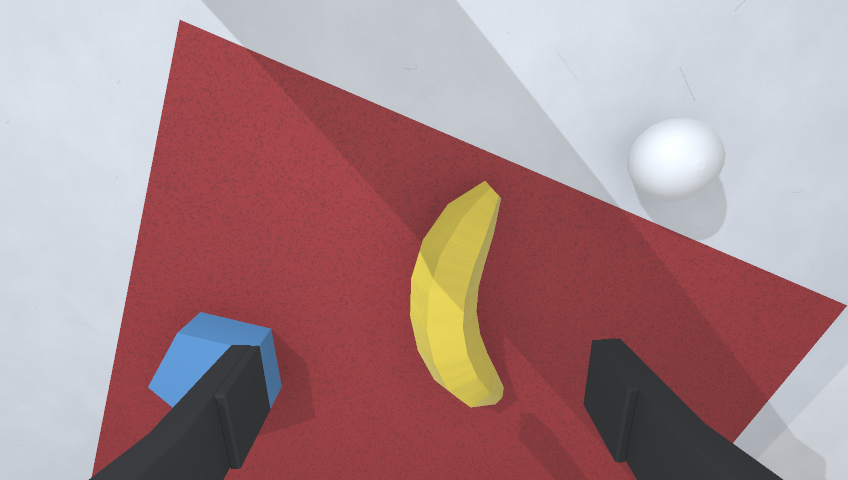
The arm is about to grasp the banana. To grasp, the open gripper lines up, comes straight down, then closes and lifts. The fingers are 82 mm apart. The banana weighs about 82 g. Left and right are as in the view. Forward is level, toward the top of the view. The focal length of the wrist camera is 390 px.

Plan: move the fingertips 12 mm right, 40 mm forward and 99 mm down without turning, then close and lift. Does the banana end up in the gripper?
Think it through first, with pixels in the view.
Open fingertips: [361, 168] and [536, 165]
Their height above the table: 19 mm
Way in: clear.
Between the pads: nothing. They close 9 mm to the side of it.
Answer: No
